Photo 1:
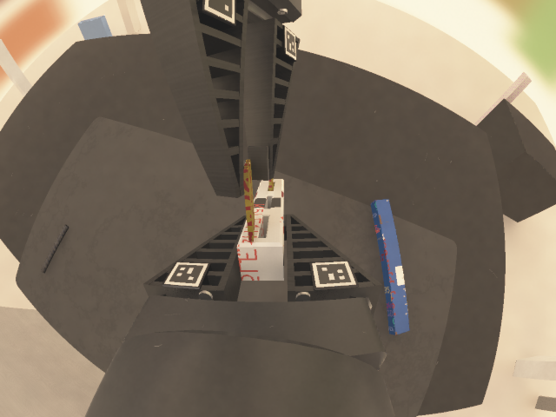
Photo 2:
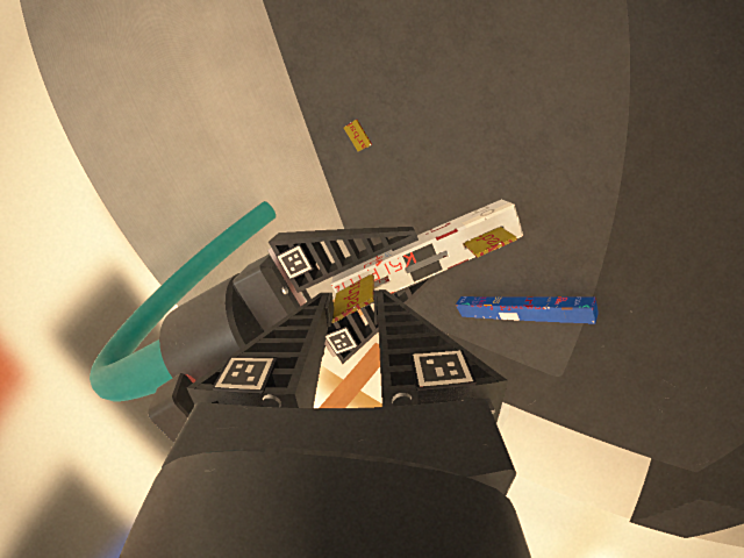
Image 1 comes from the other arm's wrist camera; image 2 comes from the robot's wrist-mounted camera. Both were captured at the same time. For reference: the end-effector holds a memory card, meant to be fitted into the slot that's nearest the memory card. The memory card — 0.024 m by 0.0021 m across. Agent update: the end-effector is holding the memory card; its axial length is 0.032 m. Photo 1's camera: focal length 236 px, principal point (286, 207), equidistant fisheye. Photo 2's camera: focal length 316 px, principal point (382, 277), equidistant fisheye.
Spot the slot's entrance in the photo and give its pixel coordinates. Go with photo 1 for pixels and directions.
(263, 225)
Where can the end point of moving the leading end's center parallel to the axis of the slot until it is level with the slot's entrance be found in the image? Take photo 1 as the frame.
(252, 230)
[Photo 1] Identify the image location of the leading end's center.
(252, 230)
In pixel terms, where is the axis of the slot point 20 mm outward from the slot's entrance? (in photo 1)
(261, 186)
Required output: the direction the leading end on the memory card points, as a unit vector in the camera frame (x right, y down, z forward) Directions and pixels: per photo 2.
[-0.04, -0.37, 0.93]
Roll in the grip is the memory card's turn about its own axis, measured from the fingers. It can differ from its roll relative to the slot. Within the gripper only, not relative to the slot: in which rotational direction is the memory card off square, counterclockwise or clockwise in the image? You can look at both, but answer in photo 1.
Counterclockwise
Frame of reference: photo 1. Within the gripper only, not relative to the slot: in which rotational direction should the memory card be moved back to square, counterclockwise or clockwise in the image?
Clockwise
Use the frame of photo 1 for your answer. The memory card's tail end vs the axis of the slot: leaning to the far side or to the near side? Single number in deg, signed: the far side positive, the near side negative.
0.0
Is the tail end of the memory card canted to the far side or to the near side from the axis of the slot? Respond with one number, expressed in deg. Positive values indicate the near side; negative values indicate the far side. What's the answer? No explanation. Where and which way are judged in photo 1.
0.0
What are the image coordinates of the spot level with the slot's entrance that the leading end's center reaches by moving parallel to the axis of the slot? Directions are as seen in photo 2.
(354, 284)
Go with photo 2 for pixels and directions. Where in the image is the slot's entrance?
(368, 287)
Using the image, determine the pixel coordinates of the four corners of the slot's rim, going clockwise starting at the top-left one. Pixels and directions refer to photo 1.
(262, 215), (269, 215), (265, 237), (257, 237)
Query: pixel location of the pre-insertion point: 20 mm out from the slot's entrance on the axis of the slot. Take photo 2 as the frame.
(368, 303)
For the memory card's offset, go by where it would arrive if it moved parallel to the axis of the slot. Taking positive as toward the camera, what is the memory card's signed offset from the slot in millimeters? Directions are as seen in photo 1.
+5.3 mm
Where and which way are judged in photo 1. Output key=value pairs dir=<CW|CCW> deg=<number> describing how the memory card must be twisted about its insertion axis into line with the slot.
dir=CW deg=5.3
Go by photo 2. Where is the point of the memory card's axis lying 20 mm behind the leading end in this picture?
(353, 299)
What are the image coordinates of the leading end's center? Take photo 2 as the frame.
(354, 284)
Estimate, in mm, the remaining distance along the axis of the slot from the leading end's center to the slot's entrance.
0.4 mm
